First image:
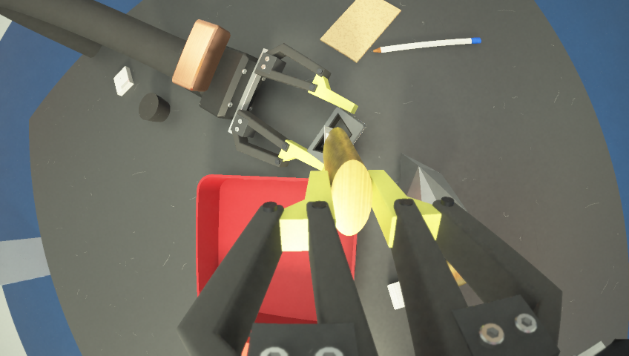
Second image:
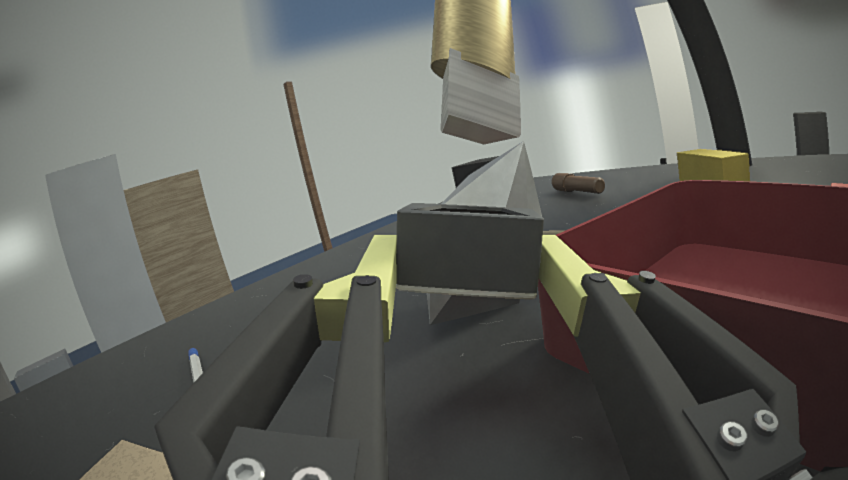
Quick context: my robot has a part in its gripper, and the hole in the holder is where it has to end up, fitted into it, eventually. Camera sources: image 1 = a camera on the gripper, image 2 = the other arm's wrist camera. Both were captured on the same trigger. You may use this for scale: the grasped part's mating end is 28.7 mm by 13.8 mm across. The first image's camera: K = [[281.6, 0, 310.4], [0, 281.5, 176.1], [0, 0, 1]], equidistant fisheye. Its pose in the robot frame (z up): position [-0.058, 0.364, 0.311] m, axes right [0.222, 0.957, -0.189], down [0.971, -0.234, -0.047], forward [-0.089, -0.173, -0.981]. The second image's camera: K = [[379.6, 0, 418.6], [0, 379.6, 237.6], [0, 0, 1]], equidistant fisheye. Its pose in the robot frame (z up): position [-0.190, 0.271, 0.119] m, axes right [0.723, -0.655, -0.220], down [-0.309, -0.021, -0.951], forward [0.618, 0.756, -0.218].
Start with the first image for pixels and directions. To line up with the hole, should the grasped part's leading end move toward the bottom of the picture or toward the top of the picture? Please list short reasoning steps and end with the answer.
Tip at (334, 145), hole at (334, 138)
Gap along the axis ≈ 24.8 mm
Pushed straight in, it lands at (340, 142)
Its miss has a component of 4.1 px toward the bottom of the picture
Scale that way ≈ 1.3 px/mm
Offset = 4.1 / 1.3 = 3.2 mm
Final answer: up
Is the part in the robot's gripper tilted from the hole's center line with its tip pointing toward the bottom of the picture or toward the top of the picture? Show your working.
Tip at (334, 145)
50 mm back along its center line: (342, 170)
If it were straight, that would be at (315, 153)
The difference has a component of 16.8 px toward the bottom of the picture
At about 1.93 px/mm, that's 16.8 / 1.93 = 8.7 mm
Its rear end leans asin(8.7 / 50) = 10° that way, so its tip points toward the top of the picture
Final answer: up
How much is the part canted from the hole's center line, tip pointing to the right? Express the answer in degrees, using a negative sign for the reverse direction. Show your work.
Tip at (334, 145)
50 mm back along its center line: (342, 170)
If it were straight, that would be at (315, 153)
The difference has a component of 25.8 px to the right
At about 1.91 px/mm, that's 25.8 / 1.91 = 13.5 mm
Its rear end leans asin(13.5 / 50) = 16° that way, so its tip points to the left
Final answer: -16
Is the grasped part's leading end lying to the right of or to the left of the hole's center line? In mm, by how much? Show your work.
Tip at (334, 145), hole at (334, 138)
Gap along the axis ≈ 24.8 mm
Pushed straight in, it lands at (340, 142)
Its miss has a component of 5.9 px to the right
Scale that way ≈ 1.28 px/mm
Offset = 5.9 / 1.28 = 4.6 mm
Final answer: right, 4.6 mm
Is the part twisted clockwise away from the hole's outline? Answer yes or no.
No
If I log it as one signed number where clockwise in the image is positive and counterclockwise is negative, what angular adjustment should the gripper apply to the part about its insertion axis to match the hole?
34°
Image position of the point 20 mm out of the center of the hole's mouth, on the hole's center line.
(329, 140)
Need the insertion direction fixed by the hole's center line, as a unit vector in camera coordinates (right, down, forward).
[0.27, -0.19, 0.94]
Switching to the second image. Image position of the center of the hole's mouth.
(471, 209)
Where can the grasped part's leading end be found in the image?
(474, 132)
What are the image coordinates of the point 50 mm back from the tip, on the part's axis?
(475, 17)
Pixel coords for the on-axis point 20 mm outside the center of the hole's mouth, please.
(473, 146)
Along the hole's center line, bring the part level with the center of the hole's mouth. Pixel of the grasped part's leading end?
(471, 207)
